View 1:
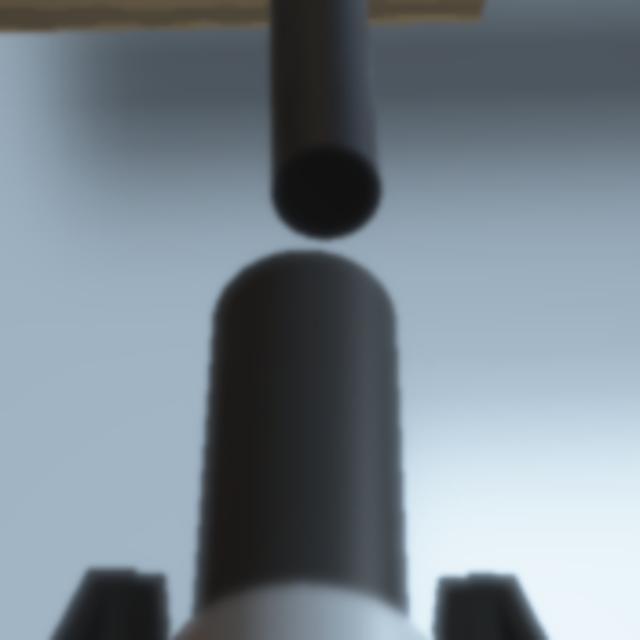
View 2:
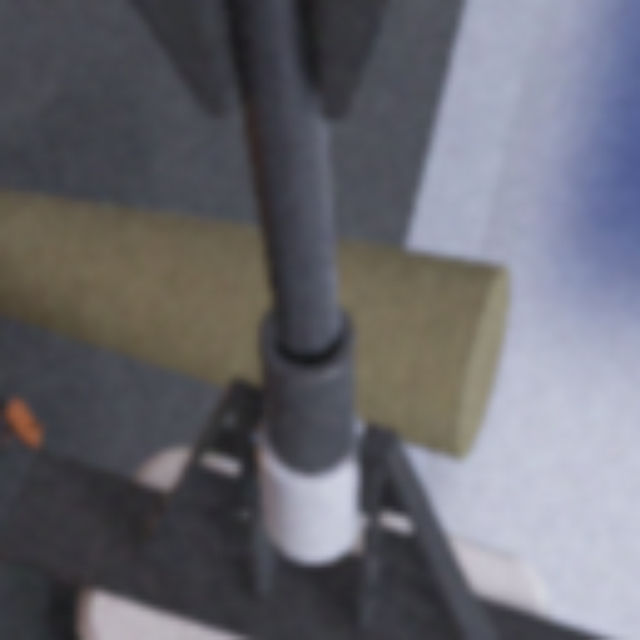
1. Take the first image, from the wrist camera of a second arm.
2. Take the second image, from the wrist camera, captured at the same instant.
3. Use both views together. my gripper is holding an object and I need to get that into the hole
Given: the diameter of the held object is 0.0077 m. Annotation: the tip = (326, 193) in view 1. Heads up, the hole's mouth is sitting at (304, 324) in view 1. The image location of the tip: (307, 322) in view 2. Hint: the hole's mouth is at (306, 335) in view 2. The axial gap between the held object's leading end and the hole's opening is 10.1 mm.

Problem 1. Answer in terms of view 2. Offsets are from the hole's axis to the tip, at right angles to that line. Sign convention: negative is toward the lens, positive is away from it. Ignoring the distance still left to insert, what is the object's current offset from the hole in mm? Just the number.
-3.6
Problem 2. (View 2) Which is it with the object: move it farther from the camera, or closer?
Move it farther from the camera, 3.6 mm.
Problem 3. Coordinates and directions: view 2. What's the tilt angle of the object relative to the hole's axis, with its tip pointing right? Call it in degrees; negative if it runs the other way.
+2.1
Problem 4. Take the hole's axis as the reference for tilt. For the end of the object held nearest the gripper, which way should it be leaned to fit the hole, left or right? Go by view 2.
right
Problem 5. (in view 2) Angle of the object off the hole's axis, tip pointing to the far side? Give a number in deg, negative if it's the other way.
+0.9
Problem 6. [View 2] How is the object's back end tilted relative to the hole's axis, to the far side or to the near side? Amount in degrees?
near side, 0.9 degrees
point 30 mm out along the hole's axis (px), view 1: (307, 84)
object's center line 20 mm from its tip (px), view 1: (318, 35)
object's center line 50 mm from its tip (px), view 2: (276, 56)
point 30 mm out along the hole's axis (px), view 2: (301, 201)
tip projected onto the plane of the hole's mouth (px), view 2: (308, 361)
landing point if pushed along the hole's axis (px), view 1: (326, 282)
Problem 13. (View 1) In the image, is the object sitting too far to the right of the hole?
Yes
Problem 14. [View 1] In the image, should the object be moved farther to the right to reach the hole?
No
